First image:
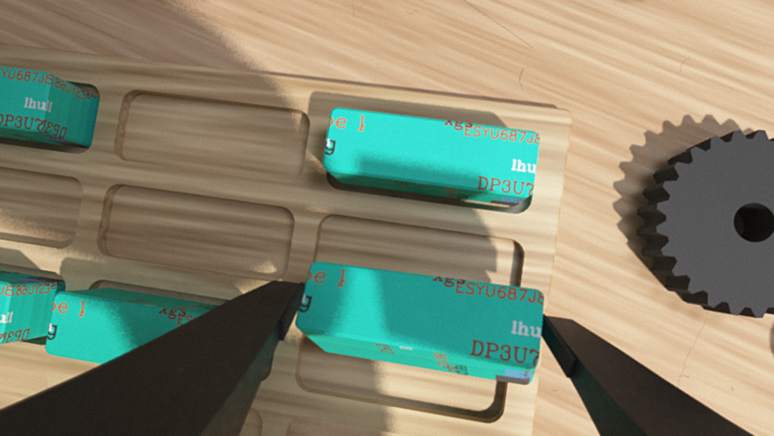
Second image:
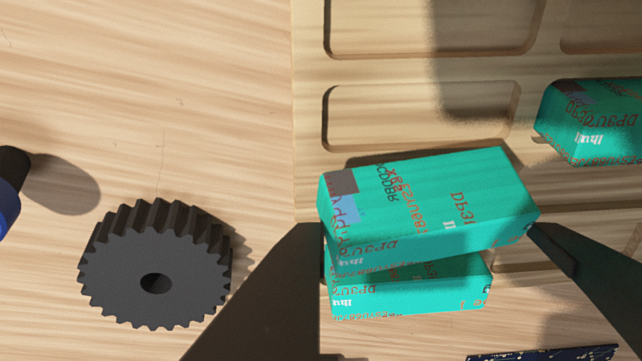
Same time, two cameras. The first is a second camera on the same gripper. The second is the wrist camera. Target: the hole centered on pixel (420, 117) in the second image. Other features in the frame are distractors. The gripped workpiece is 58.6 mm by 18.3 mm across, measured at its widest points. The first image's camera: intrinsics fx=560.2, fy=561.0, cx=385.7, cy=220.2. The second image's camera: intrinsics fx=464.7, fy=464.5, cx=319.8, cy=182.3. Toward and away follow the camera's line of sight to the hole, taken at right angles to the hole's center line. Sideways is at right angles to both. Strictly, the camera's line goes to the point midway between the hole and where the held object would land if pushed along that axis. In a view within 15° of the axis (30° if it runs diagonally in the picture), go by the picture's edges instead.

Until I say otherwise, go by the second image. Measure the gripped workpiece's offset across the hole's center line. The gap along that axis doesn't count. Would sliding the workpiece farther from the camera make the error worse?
Yes
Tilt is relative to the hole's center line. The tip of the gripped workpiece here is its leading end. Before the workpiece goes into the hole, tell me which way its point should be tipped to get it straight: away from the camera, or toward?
Away
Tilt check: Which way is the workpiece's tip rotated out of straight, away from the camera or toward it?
The tip is rotated 21° toward the camera.
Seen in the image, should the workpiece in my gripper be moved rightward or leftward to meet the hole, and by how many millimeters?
Rightward, 12.1 mm
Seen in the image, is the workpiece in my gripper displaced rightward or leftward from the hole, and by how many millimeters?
Leftward, 12.1 mm
